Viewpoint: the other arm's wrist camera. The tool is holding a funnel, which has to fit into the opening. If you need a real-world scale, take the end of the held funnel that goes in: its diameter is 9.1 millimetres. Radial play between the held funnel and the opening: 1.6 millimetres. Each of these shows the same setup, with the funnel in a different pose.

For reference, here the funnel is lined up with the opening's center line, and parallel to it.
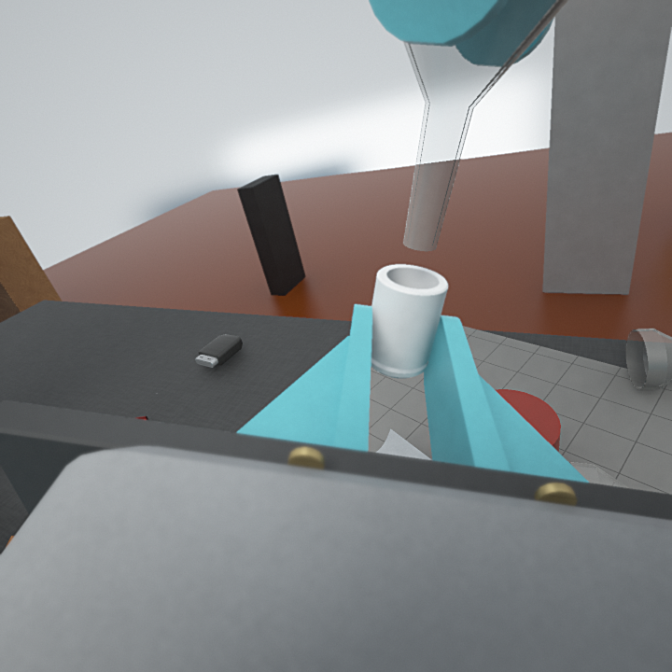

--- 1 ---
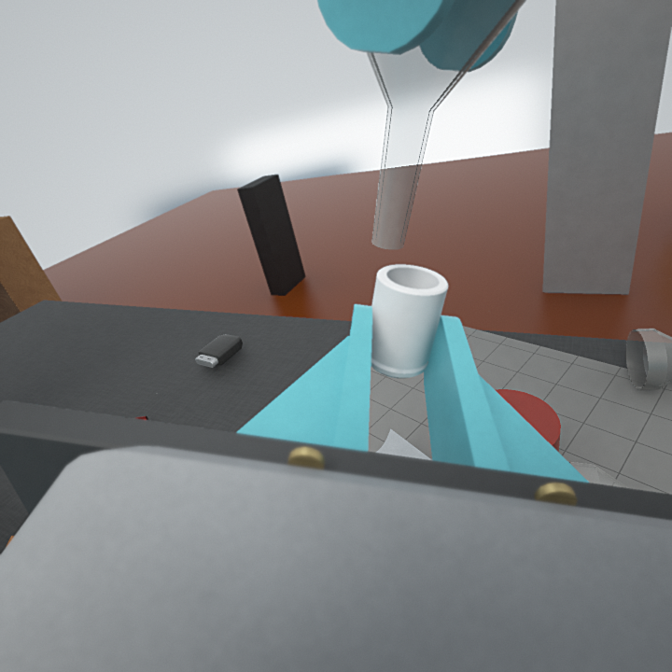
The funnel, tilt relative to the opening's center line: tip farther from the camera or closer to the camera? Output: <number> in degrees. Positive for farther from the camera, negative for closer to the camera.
0.0
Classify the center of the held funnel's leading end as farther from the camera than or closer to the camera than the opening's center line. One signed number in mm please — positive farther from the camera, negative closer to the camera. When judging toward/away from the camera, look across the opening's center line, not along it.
1.8
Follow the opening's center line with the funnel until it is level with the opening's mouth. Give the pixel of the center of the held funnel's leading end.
[383, 269]
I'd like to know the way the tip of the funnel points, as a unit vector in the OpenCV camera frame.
[-0.09, 0.85, 0.52]
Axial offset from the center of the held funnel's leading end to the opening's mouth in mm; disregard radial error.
6.4 mm

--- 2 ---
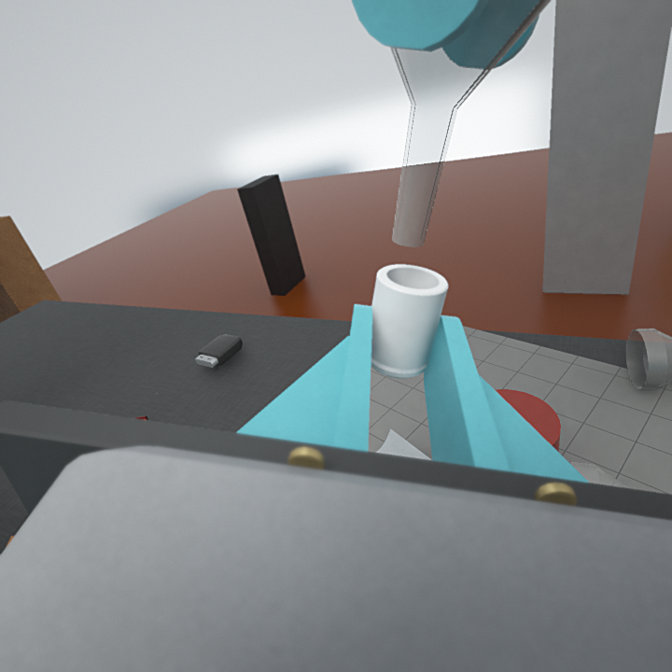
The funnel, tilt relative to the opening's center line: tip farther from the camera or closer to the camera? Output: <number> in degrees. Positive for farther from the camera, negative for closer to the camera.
0.0
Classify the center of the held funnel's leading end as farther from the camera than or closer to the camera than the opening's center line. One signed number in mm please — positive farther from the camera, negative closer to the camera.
3.1
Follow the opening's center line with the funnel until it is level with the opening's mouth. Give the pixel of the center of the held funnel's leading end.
[402, 270]
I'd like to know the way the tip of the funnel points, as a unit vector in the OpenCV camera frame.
[-0.09, 0.85, 0.52]
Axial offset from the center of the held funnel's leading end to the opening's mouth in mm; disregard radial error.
7.3 mm

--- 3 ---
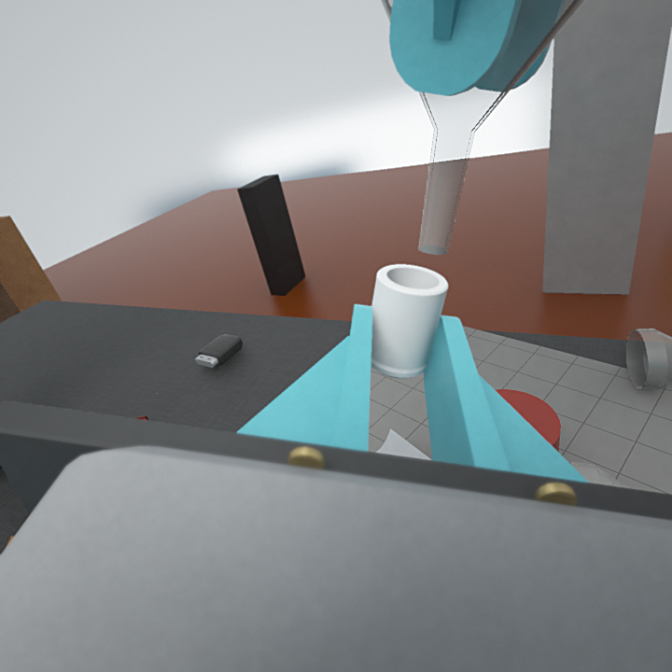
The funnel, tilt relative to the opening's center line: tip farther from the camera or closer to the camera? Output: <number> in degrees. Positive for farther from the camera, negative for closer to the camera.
-5.5
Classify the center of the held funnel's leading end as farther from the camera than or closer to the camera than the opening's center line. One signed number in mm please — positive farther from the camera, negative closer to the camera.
13.4
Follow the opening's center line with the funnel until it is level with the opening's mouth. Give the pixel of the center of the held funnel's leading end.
[430, 260]
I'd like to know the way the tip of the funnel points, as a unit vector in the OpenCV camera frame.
[-0.07, 0.90, 0.43]
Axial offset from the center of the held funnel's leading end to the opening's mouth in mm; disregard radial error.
2.7 mm

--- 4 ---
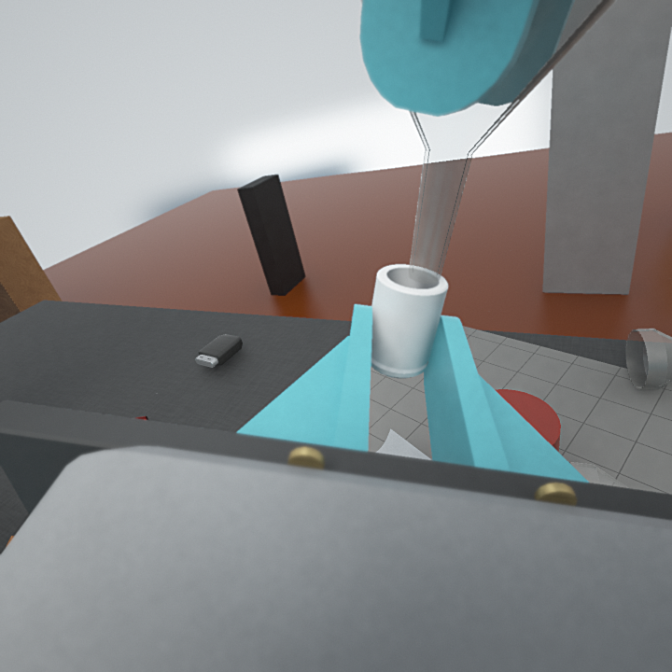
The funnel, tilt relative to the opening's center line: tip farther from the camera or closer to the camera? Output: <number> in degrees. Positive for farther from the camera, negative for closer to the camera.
7.0
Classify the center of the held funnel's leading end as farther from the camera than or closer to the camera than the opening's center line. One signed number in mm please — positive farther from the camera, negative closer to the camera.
1.1
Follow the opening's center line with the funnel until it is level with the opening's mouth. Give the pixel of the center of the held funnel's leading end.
[423, 278]
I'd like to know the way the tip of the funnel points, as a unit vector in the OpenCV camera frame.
[-0.03, 0.79, 0.61]
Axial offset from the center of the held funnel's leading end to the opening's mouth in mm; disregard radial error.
0.6 mm

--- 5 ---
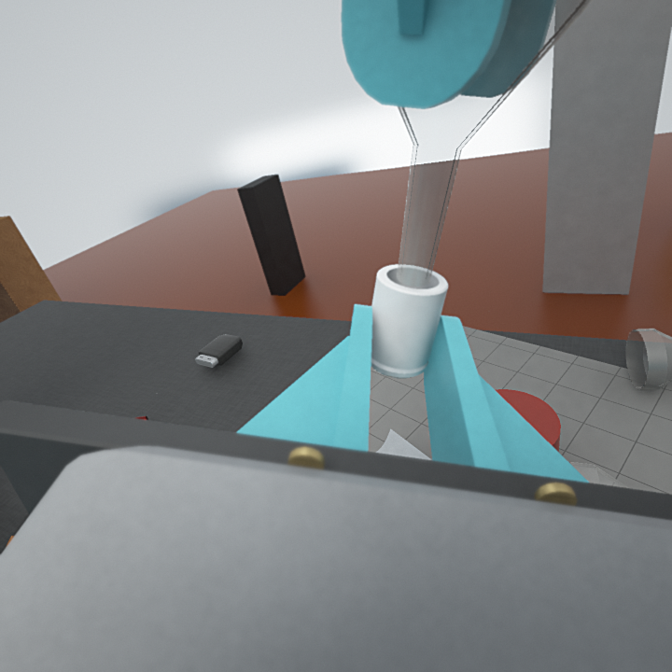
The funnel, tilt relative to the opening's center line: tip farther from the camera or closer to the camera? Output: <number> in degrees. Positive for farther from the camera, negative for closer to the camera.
1.9
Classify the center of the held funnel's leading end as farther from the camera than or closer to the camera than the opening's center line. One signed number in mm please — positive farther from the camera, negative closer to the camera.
-3.5
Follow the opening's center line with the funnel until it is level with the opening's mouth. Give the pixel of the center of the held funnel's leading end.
[412, 283]
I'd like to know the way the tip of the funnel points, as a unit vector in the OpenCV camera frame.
[-0.05, 0.84, 0.54]
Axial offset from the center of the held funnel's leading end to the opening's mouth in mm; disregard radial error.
1.1 mm

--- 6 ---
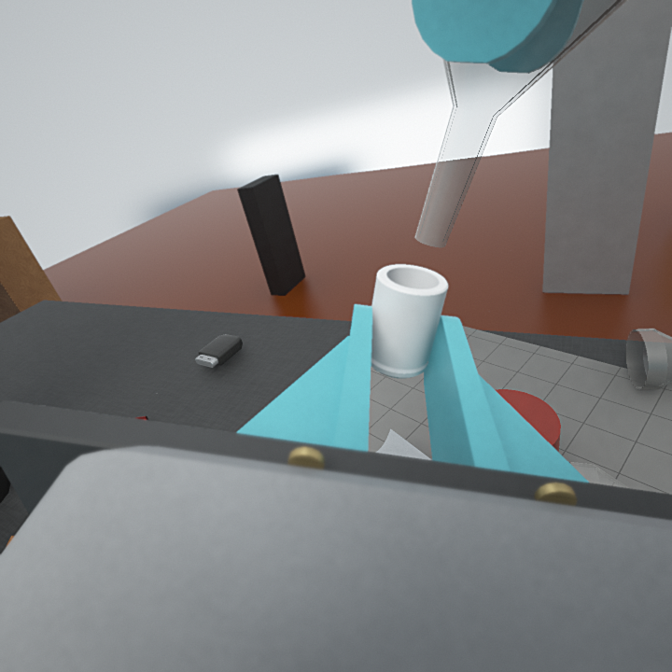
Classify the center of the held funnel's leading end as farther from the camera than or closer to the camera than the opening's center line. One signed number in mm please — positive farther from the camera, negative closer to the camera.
6.0
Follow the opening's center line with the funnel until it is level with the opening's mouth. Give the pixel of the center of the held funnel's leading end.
[423, 270]
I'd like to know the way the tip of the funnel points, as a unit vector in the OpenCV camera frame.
[-0.20, 0.84, 0.51]
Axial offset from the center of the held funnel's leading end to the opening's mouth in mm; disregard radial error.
7.3 mm

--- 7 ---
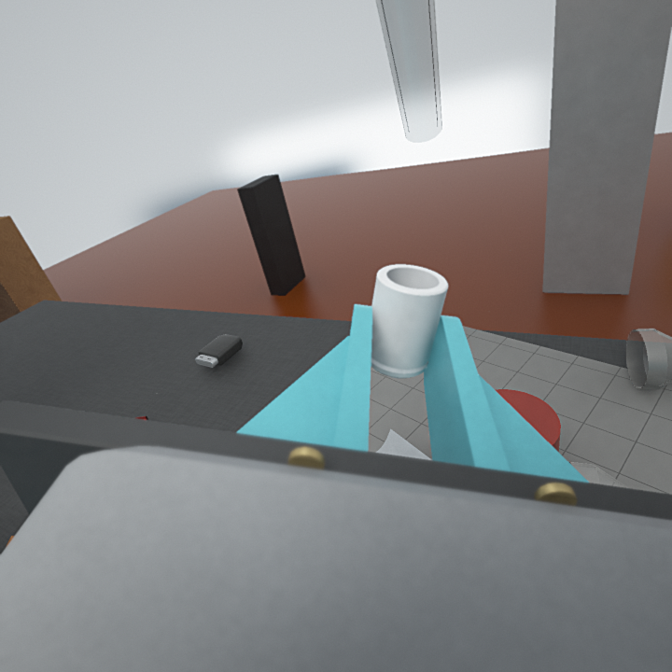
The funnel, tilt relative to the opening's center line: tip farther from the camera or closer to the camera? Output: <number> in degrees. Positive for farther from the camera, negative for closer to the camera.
29.8
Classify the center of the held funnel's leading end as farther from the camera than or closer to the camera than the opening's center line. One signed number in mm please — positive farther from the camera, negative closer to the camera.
1.5
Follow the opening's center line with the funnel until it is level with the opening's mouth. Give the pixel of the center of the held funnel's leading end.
[396, 272]
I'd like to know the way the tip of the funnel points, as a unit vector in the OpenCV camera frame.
[0.31, 0.53, 0.79]
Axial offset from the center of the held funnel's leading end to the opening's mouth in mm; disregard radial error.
30.5 mm
